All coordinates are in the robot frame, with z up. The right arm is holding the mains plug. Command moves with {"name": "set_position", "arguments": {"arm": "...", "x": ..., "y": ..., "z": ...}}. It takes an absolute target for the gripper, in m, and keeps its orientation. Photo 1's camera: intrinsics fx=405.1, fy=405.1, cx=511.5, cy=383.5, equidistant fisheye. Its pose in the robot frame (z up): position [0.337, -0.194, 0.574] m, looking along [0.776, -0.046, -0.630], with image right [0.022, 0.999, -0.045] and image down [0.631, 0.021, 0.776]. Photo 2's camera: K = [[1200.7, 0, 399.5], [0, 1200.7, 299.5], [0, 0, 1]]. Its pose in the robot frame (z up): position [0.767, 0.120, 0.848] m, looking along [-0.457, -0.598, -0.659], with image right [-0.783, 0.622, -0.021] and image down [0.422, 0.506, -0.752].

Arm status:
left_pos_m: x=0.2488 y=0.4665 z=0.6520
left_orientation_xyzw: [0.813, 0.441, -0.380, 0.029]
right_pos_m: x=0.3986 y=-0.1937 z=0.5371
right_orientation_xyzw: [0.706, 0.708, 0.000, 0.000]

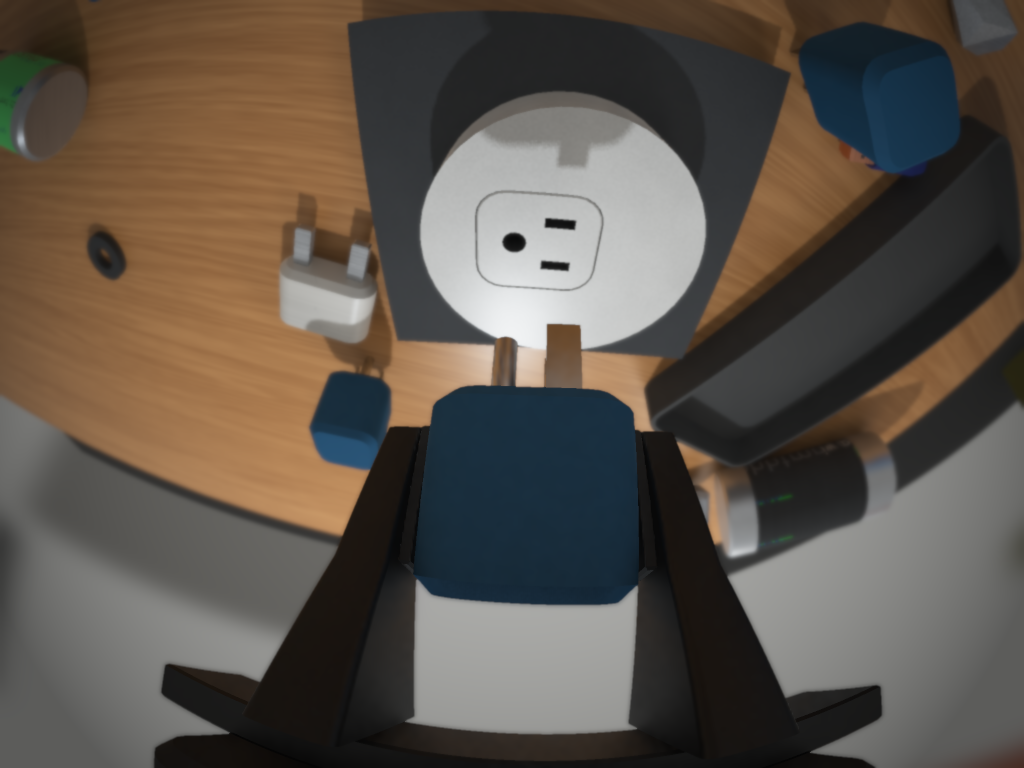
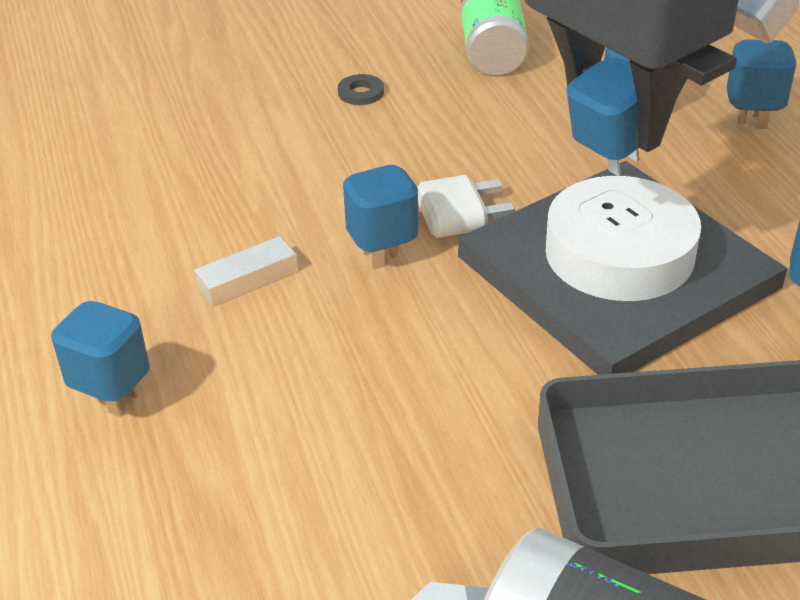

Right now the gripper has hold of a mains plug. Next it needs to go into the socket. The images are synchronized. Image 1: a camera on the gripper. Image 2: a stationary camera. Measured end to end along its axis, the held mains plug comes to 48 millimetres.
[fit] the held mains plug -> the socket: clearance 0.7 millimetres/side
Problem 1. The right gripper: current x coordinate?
0.3986
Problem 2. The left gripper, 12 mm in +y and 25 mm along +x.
{"name": "set_position", "arguments": {"arm": "left", "x": 0.2738, "y": 0.4785, "z": 0.6520}}
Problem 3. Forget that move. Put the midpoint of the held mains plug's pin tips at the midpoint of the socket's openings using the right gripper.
{"name": "set_position", "arguments": {"arm": "right", "x": 0.3950, "y": -0.1934, "z": 0.5054}}
